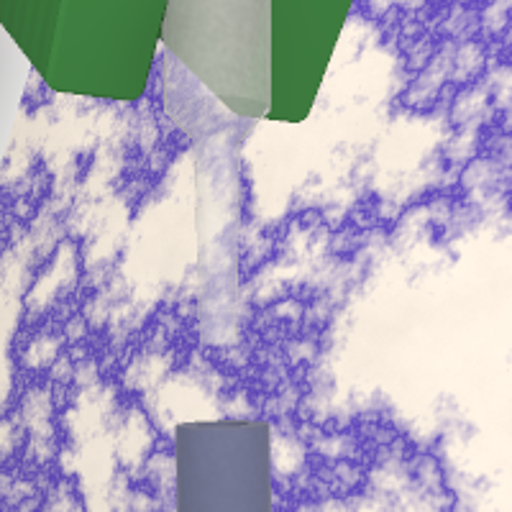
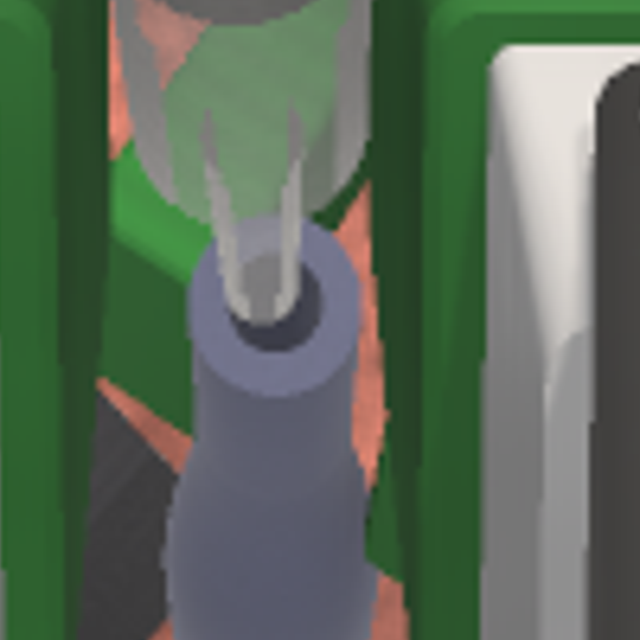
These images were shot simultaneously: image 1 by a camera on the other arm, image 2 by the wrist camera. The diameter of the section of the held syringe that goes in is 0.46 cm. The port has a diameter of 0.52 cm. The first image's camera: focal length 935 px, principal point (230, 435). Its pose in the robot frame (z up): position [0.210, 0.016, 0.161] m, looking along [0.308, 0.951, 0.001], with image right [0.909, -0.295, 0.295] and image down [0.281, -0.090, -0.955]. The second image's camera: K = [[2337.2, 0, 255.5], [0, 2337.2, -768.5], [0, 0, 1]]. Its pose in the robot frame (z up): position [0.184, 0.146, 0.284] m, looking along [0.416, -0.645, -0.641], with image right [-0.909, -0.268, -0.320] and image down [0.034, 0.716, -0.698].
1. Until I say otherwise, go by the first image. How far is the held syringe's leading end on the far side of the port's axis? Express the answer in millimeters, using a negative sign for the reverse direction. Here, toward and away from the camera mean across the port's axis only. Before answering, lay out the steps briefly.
The first image: leading end at (218, 344), port at (222, 424)
The second image: leading end at (261, 285), port at (275, 302)
Let g be the gap along the axis, d the offset away from the first image's camera, and s the offset to the right in the first image
s ≈ -0.3 mm
In the first image it looks 8.1 mm out along the axis: 1.0 g + 0.09 d = 8.1
In the second image it looks 0.8 mm out along the axis: 0.3 g - 0.82 d + 0.49 s = 0.8
Solving: g = 7.9 mm, d = 1.8 mm
Answer: 1.8
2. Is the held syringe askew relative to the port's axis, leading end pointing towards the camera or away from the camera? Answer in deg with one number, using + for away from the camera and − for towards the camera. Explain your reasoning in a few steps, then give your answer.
Leading end at (218, 344)
30 mm back along its center line: (216, 37)
If it were straight, that would be at (211, 36)
The difference has a component of 1.1 px away from the camera
At about 3.3 px/mm, that's 1.1 / 3.3 = 0.3 mm
Its rear end leans asin(0.3 / 30) = 1° that way, so its leading end points towards the camera
Answer: -1
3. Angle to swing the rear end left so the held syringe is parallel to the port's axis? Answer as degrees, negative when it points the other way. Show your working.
Leading end at (218, 344)
30 mm back along its center line: (216, 37)
If it were straight, that would be at (211, 36)
The difference has a component of 5.4 px right
At about 10.2 px/mm, that's 5.4 / 10.2 = 0.5 mm
Its rear end leans asin(0.5 / 30) = 1° that way, so its leading end points left
Answer: 1
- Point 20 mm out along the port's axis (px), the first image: (217, 220)
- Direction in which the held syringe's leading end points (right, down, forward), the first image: [0.00, 1.00, 0.09]
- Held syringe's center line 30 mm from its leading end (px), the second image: (245, 44)
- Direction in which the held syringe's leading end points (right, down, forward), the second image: [0.02, 0.67, 0.74]
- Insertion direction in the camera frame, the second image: [0.00, 0.67, 0.74]
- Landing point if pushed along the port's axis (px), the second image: (261, 335)
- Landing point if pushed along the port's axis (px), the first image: (219, 422)
